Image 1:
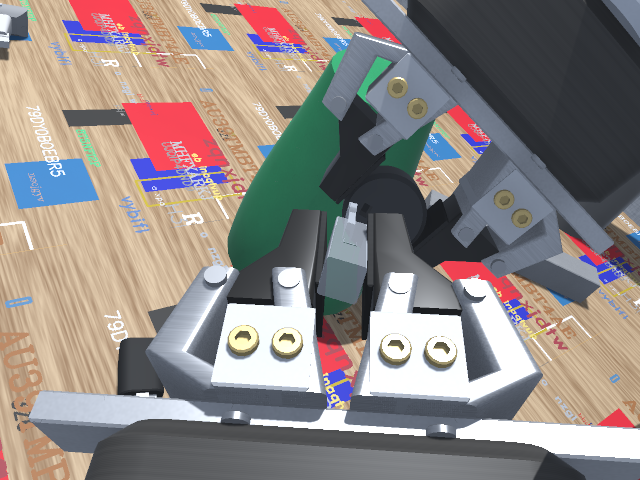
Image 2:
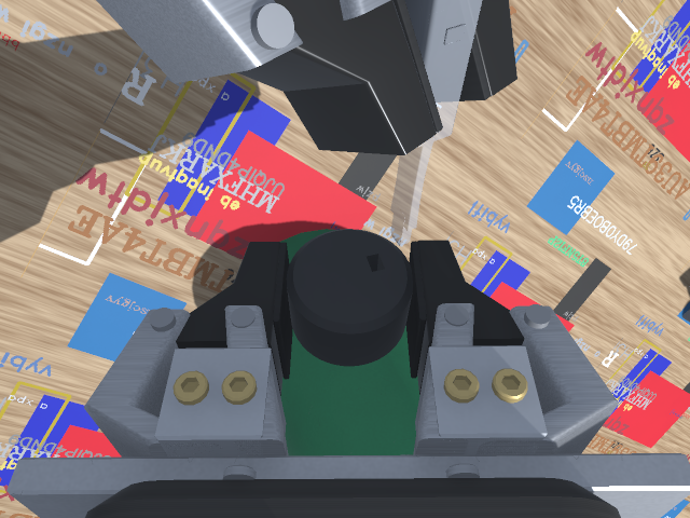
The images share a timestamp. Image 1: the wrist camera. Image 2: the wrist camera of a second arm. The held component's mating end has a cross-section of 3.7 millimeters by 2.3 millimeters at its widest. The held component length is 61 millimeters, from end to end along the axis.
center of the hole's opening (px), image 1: (365,210)
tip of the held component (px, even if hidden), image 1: (351,207)
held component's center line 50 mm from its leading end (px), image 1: (344,262)
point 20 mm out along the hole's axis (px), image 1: (366,227)
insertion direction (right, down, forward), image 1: [0.07, -0.30, 0.95]
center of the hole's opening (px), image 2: (375,262)
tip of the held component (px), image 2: (399,240)
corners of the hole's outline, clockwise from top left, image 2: (366,256), (378,253), (385,268), (372,271)
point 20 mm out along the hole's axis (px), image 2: (381,198)
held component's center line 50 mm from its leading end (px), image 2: (438,7)
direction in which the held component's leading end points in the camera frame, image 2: [-0.03, 0.60, 0.80]
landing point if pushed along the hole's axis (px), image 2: (397,257)
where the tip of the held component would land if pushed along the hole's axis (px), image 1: (352,203)
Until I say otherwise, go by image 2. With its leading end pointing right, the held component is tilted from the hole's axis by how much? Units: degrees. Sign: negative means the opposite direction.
-1
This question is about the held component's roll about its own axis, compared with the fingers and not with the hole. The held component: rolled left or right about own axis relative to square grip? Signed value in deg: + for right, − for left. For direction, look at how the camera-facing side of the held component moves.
-14
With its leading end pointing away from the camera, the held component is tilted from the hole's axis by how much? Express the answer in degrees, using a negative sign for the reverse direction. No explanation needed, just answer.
-1
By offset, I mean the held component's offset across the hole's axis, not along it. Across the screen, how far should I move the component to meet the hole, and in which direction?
4.4 mm to the left
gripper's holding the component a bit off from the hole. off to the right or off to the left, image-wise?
to the right
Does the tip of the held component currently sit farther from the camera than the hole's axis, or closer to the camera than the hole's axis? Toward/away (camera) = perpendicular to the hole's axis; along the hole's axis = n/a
farther
